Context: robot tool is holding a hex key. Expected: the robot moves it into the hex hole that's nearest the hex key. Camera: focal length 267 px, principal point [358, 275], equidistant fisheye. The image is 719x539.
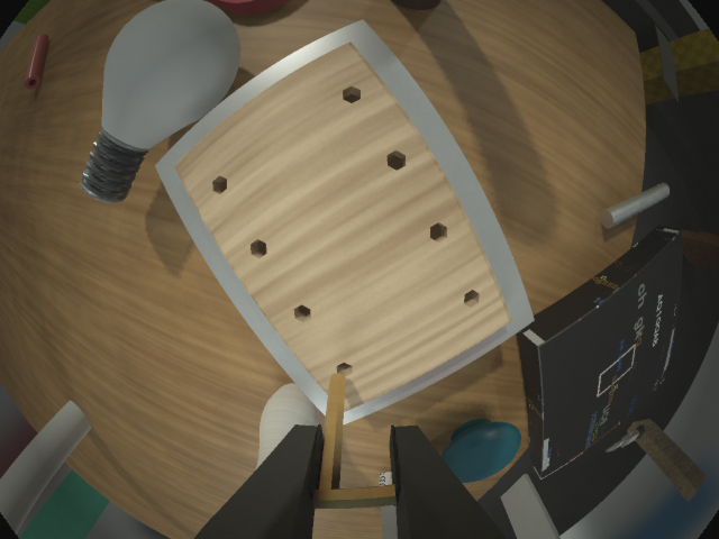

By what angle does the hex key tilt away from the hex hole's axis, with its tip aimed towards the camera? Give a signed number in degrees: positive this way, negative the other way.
5.9
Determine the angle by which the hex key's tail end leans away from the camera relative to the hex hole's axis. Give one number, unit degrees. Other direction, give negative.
5.9
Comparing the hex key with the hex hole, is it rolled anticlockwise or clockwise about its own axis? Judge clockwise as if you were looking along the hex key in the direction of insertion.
clockwise
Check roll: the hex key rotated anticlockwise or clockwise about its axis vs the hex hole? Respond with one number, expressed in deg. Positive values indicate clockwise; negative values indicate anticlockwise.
22.0
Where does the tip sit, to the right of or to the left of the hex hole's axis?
left
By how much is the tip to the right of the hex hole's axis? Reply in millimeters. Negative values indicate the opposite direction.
-1.4
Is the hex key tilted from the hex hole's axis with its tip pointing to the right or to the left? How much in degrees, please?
1.1° left
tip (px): [337, 378]
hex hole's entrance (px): [344, 369]
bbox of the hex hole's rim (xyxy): [336, 362, 352, 376]
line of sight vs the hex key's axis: 42.3°
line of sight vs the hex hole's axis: 34.5°
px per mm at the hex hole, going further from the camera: 3.0
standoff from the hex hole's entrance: 3.7 mm
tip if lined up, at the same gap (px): [343, 377]
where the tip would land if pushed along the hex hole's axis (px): [338, 370]
